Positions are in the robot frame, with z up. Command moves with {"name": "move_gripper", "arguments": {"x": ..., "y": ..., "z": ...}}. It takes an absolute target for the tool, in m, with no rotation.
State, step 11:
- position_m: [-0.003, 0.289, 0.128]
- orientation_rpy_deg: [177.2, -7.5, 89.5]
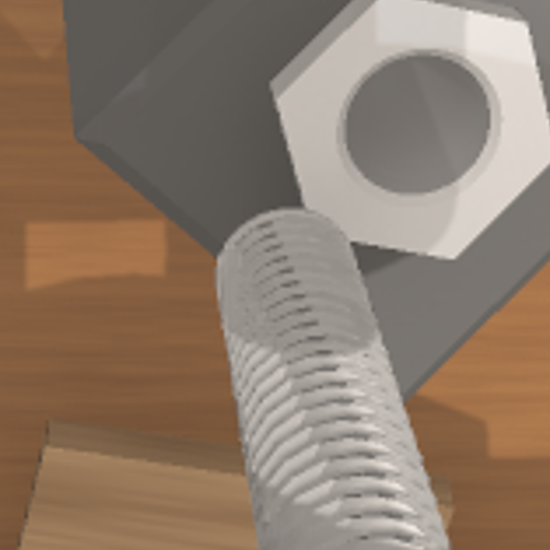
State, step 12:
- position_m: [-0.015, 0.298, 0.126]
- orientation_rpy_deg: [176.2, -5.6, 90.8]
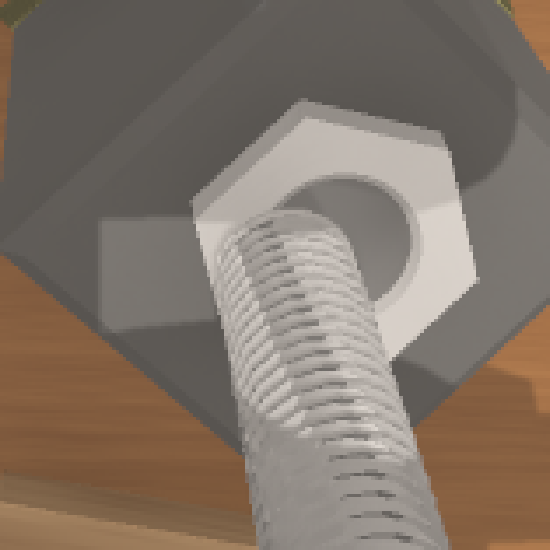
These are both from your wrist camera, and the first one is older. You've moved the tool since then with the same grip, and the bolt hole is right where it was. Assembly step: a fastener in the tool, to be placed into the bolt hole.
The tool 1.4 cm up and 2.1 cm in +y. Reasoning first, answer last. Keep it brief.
Now at [-0.015, 0.298, 0.126]
Move by [0.000, 0.021, 0.014]
x: -0.015 + 0.000 = -0.015
y: 0.298 + 0.021 = 0.319
z: 0.126 + 0.014 = 0.140
=> {"name": "move_gripper", "arguments": {"x": -0.015, "y": 0.319, "z": 0.140}}
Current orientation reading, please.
[176.2, -5.6, 90.8]
